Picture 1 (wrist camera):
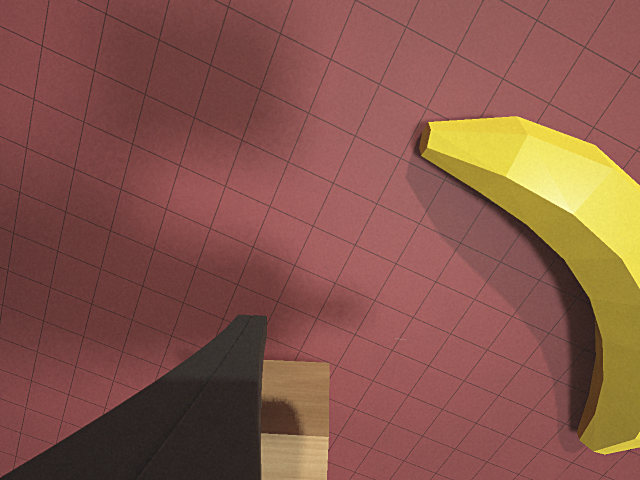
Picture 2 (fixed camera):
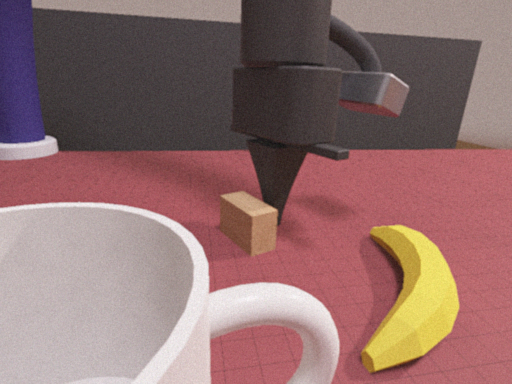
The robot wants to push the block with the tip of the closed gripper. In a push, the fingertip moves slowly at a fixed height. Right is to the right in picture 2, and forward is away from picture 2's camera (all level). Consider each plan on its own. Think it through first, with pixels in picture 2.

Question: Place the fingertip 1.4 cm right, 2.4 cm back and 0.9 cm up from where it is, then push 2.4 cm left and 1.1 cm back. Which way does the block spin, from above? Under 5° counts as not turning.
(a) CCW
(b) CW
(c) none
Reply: Center of mass: (246, 221)
Path: (293, 227) to (261, 233)
Looking along the push, its line passes 1.8 cm left of the center of mass.
Pushing on the left turns it clockwise.
Answer: b

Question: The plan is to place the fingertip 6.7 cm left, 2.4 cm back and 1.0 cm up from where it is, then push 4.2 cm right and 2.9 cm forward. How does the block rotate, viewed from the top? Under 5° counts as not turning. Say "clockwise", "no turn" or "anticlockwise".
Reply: Center of mass: (246, 221)
Path: (186, 223) to (244, 210)
Looking along the push, its line passes 2.2 cm left of the center of mass.
Pushing on the left turns it clockwise.
Answer: clockwise

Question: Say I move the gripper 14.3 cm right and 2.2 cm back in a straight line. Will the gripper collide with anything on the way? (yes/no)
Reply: Path of the gripper's tip: (272, 224) to (458, 242)
Height above the table: 0.4 cm to 0.4 cm
After 7.3 cm, a finger hits the banana at (371, 233).
Answer: yes

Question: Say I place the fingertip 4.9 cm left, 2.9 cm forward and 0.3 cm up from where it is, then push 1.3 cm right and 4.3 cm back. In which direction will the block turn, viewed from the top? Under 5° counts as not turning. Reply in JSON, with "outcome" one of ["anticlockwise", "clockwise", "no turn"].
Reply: Center of mass: (246, 221)
Path: (218, 205) to (228, 226)
Looking along the push, its line passes 1.2 cm right of the center of mass.
Pushing on the right turns it counterclockwise.
Answer: {"outcome": "anticlockwise"}

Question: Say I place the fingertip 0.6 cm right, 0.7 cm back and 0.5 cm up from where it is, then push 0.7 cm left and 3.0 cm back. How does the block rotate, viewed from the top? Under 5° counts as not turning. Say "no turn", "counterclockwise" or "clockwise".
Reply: Center of mass: (246, 221)
Path: (280, 222) to (274, 240)
Looking along the push, its line passes 2.4 cm left of the center of mass.
Pushing on the left turns it clockwise.
Answer: clockwise

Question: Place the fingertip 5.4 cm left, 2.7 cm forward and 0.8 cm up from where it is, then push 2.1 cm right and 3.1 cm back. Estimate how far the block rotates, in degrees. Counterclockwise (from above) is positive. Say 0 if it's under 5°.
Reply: Center of mass: (246, 221)
Path: (213, 201) to (233, 216)
The line of the push goes through the center of mass.
That leaves almost no lever to turn it.
Answer: 0
